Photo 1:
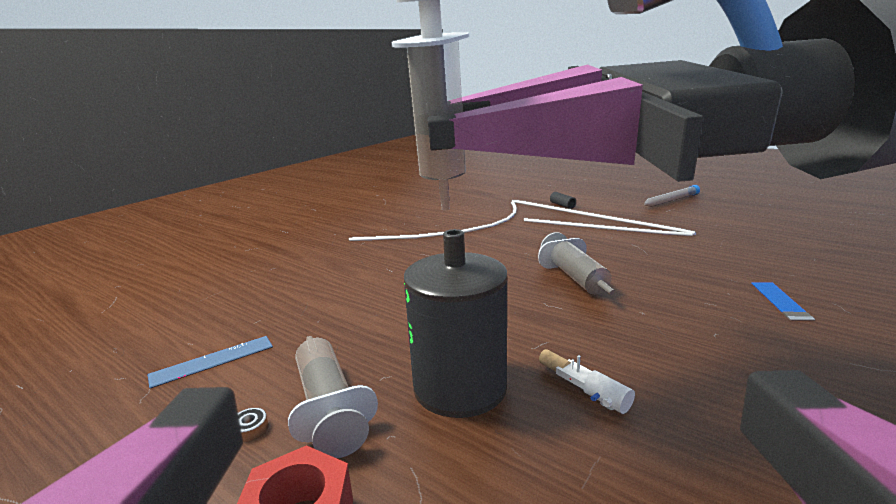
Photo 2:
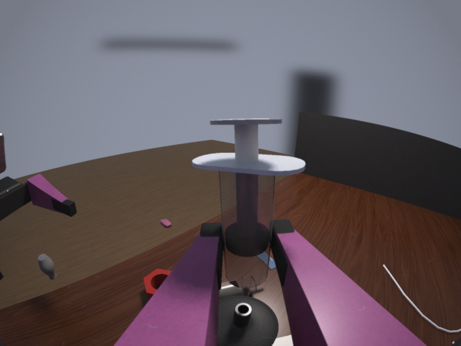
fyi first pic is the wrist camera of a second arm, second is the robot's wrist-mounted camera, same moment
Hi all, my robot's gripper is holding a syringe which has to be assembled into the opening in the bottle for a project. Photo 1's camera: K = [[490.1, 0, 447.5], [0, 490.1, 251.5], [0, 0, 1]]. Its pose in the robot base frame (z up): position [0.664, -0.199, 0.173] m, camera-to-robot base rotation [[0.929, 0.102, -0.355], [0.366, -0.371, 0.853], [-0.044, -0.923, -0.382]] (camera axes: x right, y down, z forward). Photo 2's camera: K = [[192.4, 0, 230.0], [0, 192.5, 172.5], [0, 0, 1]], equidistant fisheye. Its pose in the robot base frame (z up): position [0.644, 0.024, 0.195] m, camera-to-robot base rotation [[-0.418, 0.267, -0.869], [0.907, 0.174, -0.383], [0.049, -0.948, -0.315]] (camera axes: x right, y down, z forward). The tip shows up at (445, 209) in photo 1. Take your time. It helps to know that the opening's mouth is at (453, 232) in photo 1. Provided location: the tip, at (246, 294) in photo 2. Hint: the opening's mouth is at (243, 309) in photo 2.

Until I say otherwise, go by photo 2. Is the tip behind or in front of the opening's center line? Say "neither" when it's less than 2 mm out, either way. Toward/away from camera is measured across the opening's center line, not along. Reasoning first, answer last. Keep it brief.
Photo 2: tip at (246, 294), opening at (243, 309)
Photo 1: tip at (445, 209), opening at (453, 232)
Let g be the gap along the axis, d the offset away from photo 2's camera, and s the offset to the right in photo 2
s ≈ -0.1 mm
In photo 2 it looks 9.1 mm out along the axis: 0.52 g + 0.85 d = 9.1
In photo 1 it looks 11.3 mm out along the axis: 0.94 g + 0.05 d + 0.34 s = 11.3
Solving: g = 11.9 mm, d = 3.4 mm
So: Behind
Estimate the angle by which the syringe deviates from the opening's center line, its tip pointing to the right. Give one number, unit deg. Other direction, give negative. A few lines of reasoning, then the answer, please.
Tip at (246, 294)
50 mm back along its center line: (247, 219)
If it were straight, that would be at (257, 221)
The difference has a component of 10.6 px to the left
At about 2.42 px/mm, that's 10.6 / 2.42 = 4.4 mm
Its back end leans asin(4.4 / 50) = 5° that way, so its tip points to the right
So: 5
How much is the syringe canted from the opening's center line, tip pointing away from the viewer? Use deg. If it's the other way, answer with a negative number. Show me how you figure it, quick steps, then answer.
Tip at (246, 294)
50 mm back along its center line: (247, 219)
If it were straight, that would be at (257, 221)
The difference has a component of 1.0 px away from the viewer
At about 1.28 px/mm, that's 1.0 / 1.28 = 0.8 mm
Its back end leans asin(0.8 / 50) = 1° that way, so its tip points toward the viewer
So: -1
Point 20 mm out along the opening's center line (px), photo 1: (451, 192)
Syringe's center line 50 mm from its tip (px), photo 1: (437, 101)
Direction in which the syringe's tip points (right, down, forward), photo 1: [0.07, 0.89, 0.46]
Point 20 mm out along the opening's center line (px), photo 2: (246, 290)
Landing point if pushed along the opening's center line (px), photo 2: (244, 304)
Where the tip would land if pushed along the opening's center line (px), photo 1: (446, 232)
